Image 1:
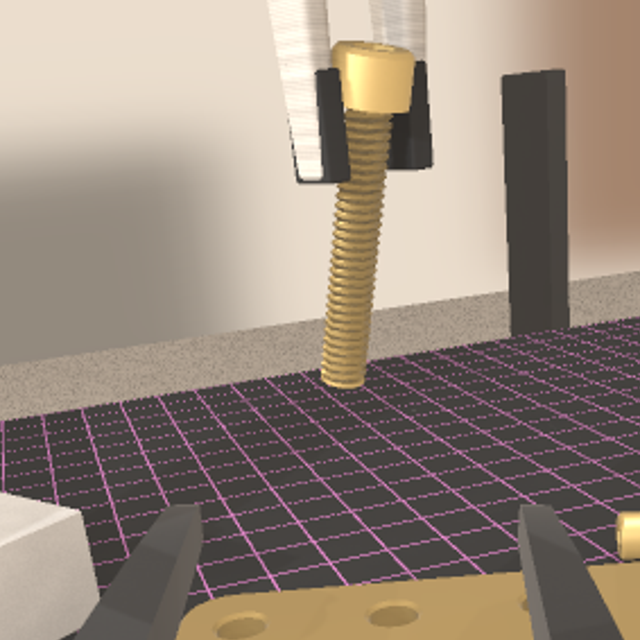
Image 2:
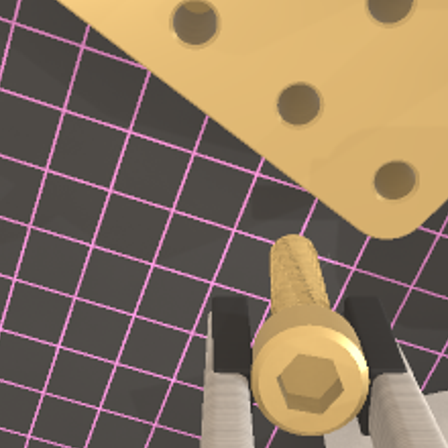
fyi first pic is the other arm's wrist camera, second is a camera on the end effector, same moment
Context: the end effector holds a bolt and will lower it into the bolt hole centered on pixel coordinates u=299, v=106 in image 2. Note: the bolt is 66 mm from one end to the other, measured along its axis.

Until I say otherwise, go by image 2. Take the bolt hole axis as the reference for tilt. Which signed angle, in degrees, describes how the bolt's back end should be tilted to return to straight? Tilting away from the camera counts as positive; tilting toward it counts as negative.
+14°
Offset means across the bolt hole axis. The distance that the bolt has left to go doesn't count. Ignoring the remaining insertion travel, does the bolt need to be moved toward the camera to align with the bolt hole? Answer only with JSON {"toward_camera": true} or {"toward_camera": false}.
{"toward_camera": true}
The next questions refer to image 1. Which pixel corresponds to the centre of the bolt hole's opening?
(393, 613)
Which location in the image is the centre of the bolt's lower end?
(342, 379)
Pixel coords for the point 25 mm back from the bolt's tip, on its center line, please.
(353, 266)
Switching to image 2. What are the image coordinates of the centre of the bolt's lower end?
(293, 256)
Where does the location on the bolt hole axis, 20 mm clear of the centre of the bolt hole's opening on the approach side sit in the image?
(306, 132)
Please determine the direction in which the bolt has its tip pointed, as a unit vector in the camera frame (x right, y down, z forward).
[0.08, -0.17, 0.98]
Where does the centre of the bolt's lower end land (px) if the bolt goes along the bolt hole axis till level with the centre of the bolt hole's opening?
(277, 167)
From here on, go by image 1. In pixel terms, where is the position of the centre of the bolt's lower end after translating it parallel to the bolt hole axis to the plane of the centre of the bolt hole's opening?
(364, 583)
